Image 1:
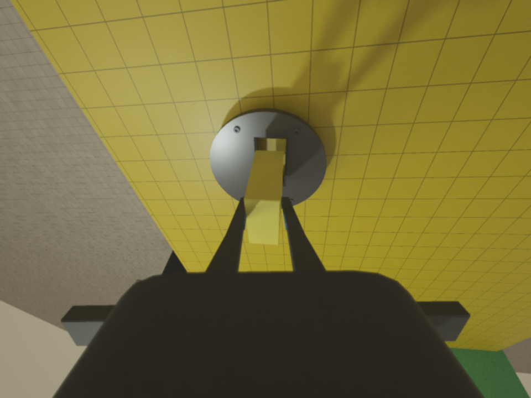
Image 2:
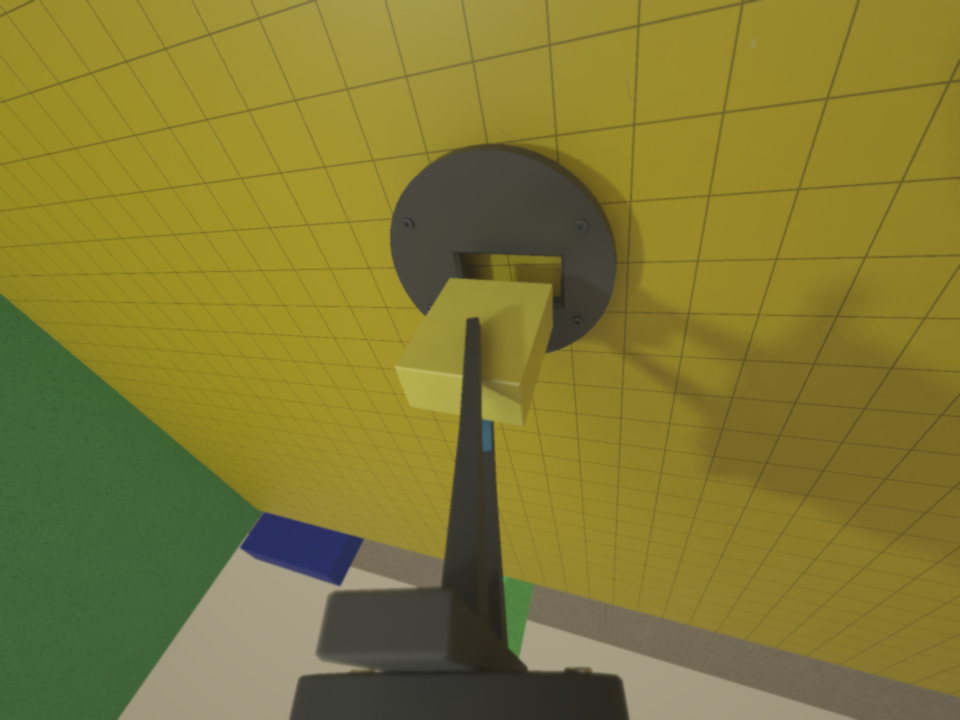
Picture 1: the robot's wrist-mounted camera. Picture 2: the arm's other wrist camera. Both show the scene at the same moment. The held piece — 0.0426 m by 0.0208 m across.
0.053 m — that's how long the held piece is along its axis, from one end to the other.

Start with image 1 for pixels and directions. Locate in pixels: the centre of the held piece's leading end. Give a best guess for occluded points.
(269, 173)

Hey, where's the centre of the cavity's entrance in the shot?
(271, 163)

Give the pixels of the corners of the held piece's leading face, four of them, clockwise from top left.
(256, 150), (283, 151), (281, 193), (258, 192)

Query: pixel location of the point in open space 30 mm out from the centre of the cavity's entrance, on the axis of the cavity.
(268, 186)

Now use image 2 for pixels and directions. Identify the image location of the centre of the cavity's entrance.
(508, 280)

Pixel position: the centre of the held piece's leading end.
(501, 301)

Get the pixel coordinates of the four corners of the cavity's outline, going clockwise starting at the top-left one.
(456, 255), (559, 259), (559, 305), (465, 298)

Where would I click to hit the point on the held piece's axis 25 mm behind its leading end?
(484, 340)

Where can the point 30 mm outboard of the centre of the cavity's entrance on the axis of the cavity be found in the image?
(489, 323)

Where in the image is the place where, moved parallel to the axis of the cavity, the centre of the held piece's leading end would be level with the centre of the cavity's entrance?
(510, 281)

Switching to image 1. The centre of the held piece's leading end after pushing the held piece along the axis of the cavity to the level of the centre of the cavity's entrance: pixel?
(271, 162)

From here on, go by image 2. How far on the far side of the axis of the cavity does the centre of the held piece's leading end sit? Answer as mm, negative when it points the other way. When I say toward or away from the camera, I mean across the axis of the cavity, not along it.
-0.3

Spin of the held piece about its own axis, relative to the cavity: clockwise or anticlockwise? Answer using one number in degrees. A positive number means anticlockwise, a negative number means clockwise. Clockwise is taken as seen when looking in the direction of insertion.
0.0

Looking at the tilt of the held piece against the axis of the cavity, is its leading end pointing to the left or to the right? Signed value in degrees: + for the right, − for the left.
0.0

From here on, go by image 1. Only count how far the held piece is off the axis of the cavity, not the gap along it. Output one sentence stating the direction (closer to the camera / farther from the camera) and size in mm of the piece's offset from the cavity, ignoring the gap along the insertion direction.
The piece is 1.0 mm closer to the camera.

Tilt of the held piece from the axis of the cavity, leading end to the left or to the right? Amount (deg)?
0.1 degrees left
